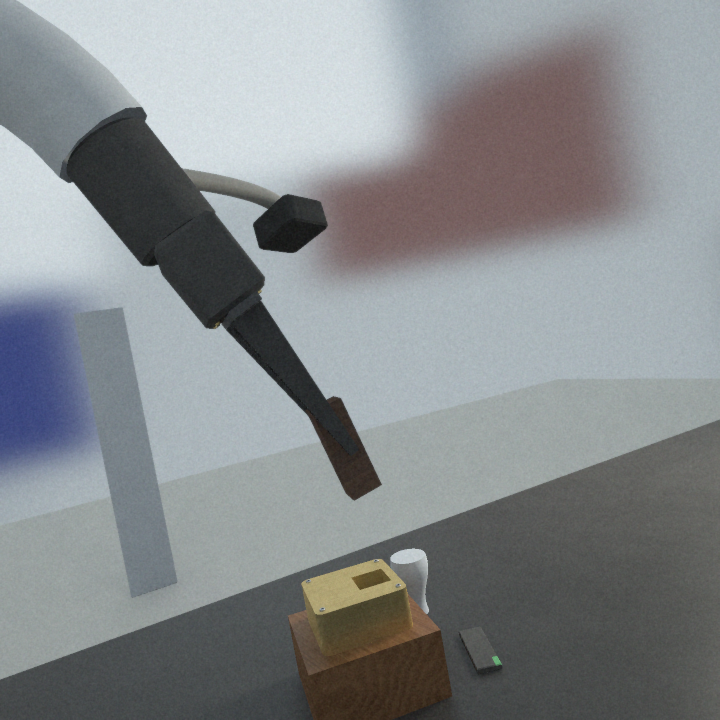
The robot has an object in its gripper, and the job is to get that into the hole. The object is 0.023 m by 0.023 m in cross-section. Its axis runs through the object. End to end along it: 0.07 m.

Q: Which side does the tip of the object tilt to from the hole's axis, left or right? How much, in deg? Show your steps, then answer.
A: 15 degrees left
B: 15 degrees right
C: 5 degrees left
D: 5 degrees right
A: Tip at (363,489)
30 mm back along its center line: (346,453)
If it were straight, that would be at (356,449)
The difference has a component of 10.5 px left
At about 1.38 px/mm, that's 10.5 / 1.38 = 7.6 mm
Its back end leans asin(7.6 / 30) = 15° that way, so its tip points right
Answer: B

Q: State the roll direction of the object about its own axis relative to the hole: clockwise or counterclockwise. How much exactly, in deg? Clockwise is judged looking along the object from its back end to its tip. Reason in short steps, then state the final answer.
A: Across its tip, its midline runs from (349,497) to (377,481)
Matched to the hole, that would run from (349,497) to (377,481)
So it's rolled about 0°
Answer: 0 degrees

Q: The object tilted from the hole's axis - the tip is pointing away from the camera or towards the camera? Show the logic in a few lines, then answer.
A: If it were straight, the object would be seen about 75° from end-on
It's seen about 71° from end-on
Its back end leans 75 - 71 = 4° towards the camera, so its tip points away from the camera
Answer: away

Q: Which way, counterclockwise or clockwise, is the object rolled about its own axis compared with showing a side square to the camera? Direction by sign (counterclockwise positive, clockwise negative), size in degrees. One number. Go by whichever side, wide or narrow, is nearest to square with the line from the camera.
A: +9
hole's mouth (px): (370,578)
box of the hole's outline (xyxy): [351, 568, 391, 590]
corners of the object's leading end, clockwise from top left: (345,493), (372,478), (382,484), (354,501)
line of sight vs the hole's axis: 66 degrees
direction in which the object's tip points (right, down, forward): [0.42, 0.90, 0.12]
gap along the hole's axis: 66.4 mm
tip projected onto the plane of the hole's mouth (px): (379,577)
